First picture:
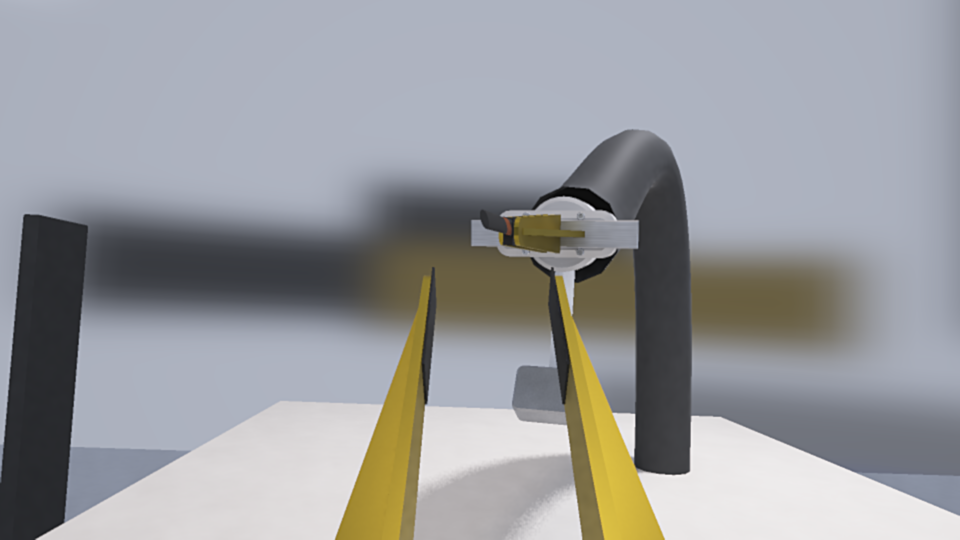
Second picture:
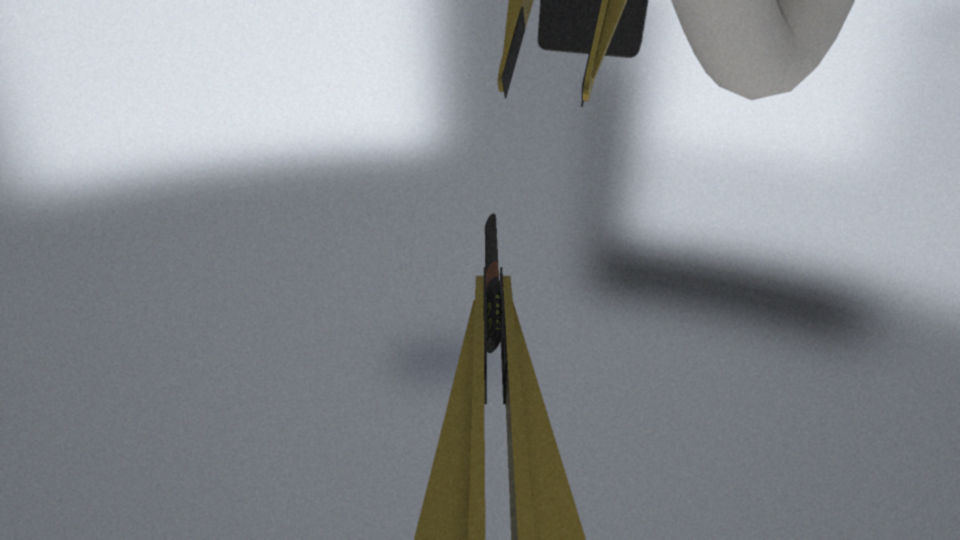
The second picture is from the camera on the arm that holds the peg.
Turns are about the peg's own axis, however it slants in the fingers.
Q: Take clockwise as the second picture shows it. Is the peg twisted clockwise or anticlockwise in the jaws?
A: clockwise
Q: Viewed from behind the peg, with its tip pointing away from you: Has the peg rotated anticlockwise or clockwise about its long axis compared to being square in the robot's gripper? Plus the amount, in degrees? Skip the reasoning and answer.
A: clockwise, 18°
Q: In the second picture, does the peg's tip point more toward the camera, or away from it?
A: away
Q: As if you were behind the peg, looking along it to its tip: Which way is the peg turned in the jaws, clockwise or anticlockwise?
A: clockwise
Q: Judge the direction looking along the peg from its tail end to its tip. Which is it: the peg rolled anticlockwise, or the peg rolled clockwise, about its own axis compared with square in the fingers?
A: clockwise
